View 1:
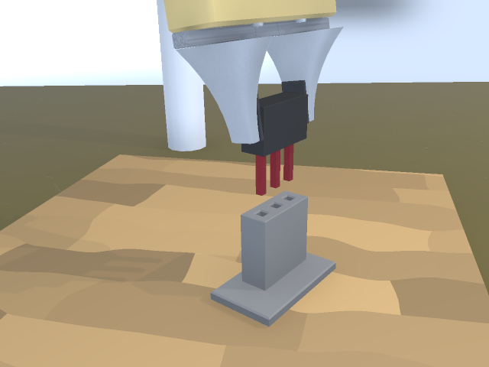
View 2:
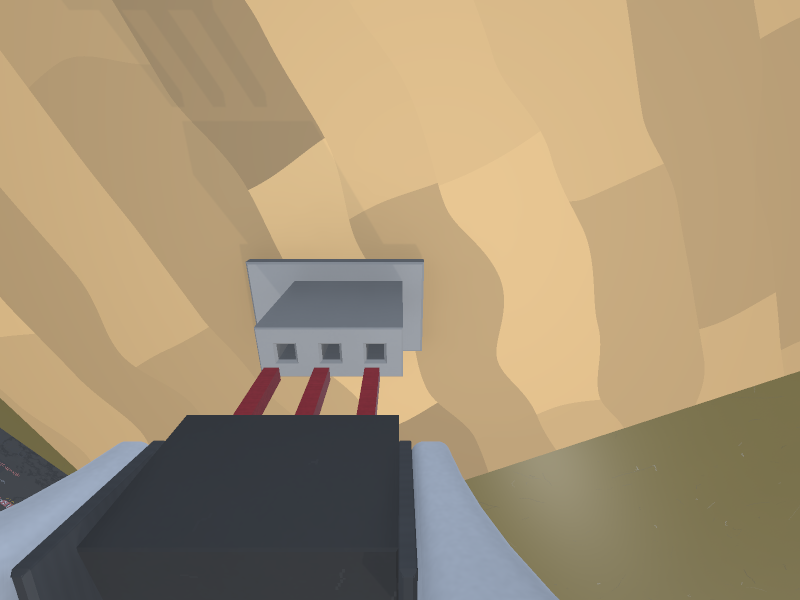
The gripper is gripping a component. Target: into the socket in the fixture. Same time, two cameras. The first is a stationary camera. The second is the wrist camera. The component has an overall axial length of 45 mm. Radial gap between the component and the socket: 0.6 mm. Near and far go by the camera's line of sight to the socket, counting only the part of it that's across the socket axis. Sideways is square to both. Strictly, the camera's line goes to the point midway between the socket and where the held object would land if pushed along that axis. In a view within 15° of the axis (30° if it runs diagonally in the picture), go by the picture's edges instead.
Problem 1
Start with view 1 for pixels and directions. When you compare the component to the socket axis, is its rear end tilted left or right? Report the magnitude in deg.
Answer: 0°

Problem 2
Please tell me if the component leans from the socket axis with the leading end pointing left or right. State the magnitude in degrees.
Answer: 0°
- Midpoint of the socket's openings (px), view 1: (275, 205)
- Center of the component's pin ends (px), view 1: (275, 186)
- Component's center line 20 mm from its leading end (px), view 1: (275, 148)
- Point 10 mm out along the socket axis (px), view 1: (275, 186)
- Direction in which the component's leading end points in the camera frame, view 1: [0.02, 0.93, 0.37]
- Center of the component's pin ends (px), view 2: (322, 373)
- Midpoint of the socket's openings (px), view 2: (330, 353)
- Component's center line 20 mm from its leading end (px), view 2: (300, 434)
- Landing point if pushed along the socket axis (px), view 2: (330, 352)
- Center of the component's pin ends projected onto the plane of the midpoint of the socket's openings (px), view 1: (275, 204)

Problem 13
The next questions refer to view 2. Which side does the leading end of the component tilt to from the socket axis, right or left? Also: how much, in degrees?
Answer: 0°
